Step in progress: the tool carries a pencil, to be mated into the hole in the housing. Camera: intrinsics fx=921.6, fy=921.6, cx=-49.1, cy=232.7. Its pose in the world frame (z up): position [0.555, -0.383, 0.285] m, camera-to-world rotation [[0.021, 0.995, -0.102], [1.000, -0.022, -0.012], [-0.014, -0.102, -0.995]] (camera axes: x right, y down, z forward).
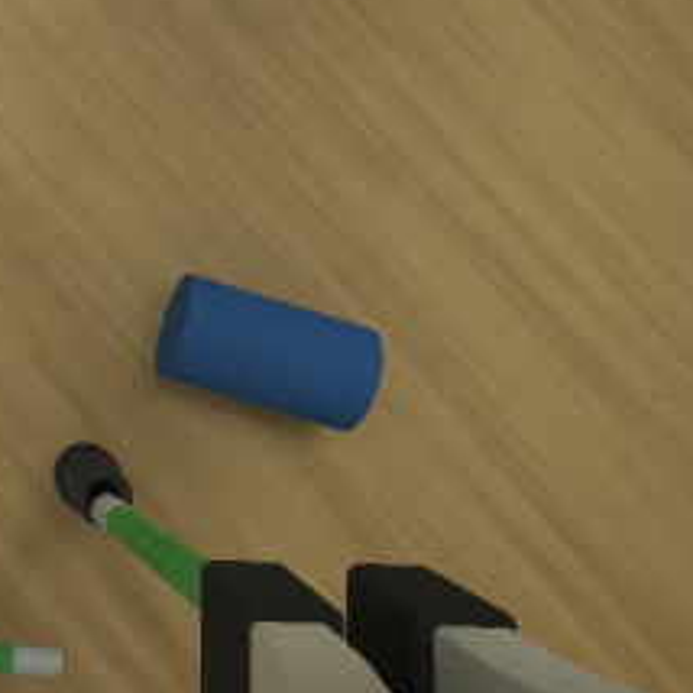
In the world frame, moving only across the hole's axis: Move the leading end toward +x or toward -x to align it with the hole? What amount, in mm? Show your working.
Move to the right ≈ 1.0 mm, along [0.02, 1.00, 0.00]
Move toward the bottom of the picture ≈ -1.2 mm, along [1.00, -0.02, 0.00]
x: 1.0 × 0.02 + -1.2 × 1.0 = -1.2 mm
Final answer: -x, 1.2 mm
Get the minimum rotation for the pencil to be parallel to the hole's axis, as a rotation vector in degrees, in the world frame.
[4, 2, 0]
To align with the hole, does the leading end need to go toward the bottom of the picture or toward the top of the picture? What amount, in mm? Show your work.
Leading end at [106, 510], hole at [104, 497]
Gap along the axis ≈ 10.3 mm
Pushed straight in, it lands at [100, 502]
Its miss has a component of 4.6 px toward the bottom of the picture
Scale that way ≈ 3.99 px/mm
Offset = 4.6 / 3.99 = 1.2 mm
Final answer: Up, 1.2 mm
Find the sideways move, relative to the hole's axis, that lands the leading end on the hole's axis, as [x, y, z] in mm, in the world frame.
[-1.1, 1.0, 0.0]
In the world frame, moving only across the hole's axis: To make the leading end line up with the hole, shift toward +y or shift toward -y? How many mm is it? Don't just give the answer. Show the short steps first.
Move to the right ≈ 1.0 mm, along [0.02, 1.00, 0.00]
Move toward the bottom of the picture ≈ -1.2 mm, along [1.00, -0.02, 0.00]
y: 1.0 × 1.0 + -1.2 × -0.02 = 1.0 mm
Final answer: +y, 1.0 mm
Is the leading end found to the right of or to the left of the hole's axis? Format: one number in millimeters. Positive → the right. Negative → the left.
-1.0
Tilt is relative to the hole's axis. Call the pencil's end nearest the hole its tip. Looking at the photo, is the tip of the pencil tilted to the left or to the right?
To the left.
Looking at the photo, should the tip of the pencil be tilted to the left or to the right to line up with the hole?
To the right.
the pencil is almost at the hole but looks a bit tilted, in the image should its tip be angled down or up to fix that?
its tip should be angled up.
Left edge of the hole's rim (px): [87, 497]
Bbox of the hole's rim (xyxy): [87, 481, 120, 514]
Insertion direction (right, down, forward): [0.01, 0.10, 0.99]
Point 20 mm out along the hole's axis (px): [116, 513]
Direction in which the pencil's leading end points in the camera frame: [-0.05, 0.13, 0.99]
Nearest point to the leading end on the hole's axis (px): [110, 505]
